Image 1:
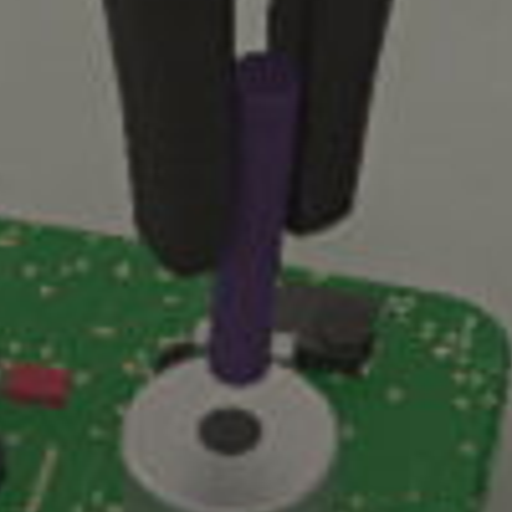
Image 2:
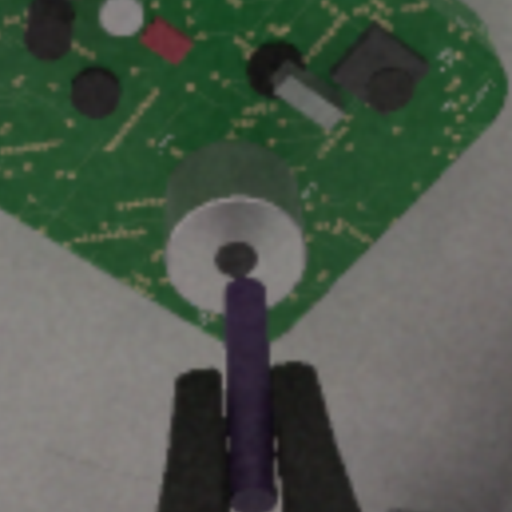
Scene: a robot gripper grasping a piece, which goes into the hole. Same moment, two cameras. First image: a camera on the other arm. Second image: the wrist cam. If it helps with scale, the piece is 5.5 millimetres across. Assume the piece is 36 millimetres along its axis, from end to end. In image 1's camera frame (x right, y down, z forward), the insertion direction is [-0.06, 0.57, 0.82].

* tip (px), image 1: [238, 364]
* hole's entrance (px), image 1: [229, 430]
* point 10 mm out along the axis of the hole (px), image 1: [232, 351]
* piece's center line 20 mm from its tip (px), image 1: [251, 211]
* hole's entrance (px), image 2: [236, 259]
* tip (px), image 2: [245, 291]
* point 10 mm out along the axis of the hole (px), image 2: [239, 302]
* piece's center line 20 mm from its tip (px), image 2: [249, 402]
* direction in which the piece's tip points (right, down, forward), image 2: [0.01, -0.69, 0.72]
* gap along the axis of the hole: 8 mm
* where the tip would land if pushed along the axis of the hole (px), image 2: [242, 257]
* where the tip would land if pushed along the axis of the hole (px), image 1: [236, 426]

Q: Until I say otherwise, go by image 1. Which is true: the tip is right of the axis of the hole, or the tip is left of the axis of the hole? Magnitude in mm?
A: 1 mm right

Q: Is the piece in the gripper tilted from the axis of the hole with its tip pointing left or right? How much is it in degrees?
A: 1.8° left

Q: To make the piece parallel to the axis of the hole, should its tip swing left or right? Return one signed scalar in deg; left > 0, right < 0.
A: -1.8

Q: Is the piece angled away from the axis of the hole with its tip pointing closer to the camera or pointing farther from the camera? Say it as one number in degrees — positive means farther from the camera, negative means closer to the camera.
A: +6.6

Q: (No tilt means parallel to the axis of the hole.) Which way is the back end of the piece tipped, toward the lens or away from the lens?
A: Toward the lens
